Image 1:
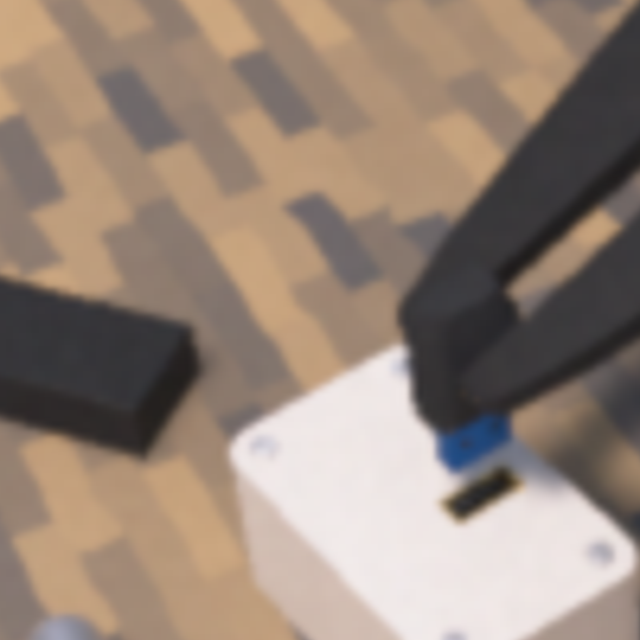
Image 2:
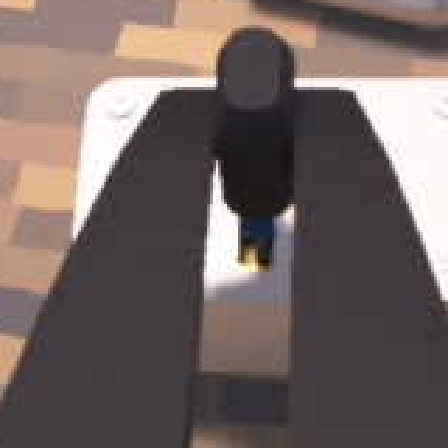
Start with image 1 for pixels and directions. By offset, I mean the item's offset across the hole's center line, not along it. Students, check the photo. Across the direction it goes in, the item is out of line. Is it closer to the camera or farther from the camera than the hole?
Farther
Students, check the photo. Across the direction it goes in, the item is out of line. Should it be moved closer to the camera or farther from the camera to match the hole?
Closer
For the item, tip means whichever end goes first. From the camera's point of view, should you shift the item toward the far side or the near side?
The near side
